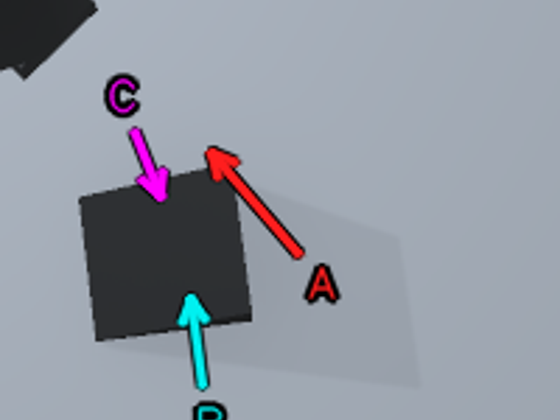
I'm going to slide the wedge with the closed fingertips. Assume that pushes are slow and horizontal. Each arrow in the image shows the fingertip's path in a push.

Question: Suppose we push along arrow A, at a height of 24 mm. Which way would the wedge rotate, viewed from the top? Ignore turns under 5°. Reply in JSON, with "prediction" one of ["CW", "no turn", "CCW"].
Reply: {"prediction": "CCW"}
